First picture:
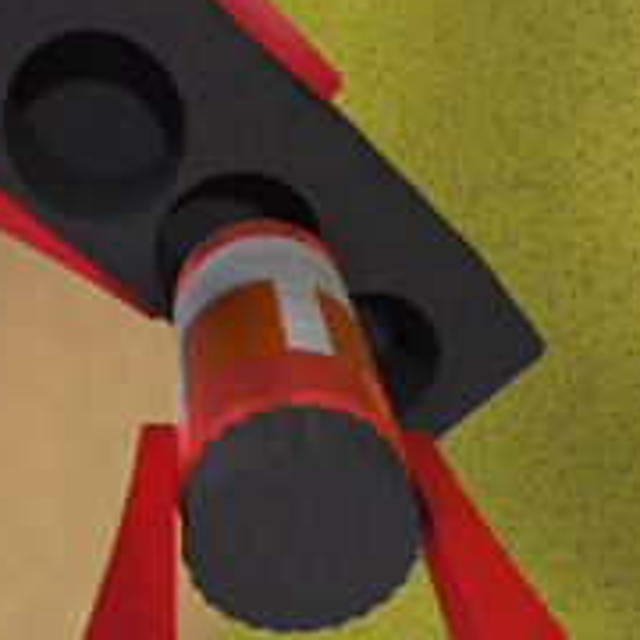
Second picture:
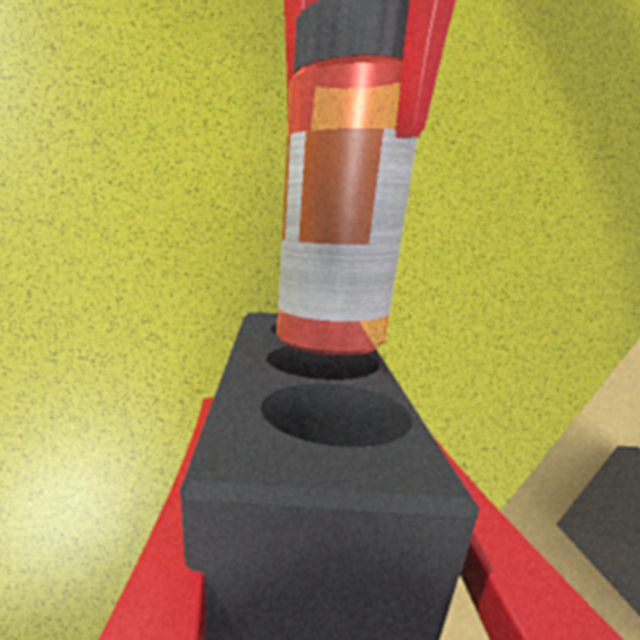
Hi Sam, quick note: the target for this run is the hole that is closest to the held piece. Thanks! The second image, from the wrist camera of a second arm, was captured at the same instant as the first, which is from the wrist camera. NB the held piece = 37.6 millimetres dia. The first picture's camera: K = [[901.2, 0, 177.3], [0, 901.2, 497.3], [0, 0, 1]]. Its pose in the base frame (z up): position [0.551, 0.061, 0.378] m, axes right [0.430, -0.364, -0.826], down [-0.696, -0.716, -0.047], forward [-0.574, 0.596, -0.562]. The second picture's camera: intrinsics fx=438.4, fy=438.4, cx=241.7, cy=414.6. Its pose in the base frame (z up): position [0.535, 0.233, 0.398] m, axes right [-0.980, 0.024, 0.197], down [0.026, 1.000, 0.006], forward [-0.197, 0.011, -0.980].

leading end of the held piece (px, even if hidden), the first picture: (257, 298)
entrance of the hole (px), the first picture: (238, 258)
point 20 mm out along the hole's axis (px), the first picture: (243, 294)
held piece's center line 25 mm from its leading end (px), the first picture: (266, 348)
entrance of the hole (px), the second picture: (322, 360)
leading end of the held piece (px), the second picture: (329, 340)
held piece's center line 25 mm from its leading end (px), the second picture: (337, 267)
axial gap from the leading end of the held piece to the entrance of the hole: 4.8 mm
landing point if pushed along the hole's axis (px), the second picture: (328, 353)
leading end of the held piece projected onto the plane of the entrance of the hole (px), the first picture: (255, 289)

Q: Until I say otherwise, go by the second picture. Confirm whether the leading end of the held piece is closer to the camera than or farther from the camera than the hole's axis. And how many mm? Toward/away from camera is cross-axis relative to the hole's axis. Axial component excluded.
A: 8.6 mm farther

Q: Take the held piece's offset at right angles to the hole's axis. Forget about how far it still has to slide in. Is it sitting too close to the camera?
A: No

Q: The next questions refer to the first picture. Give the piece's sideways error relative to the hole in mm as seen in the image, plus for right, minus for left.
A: +2.7 mm
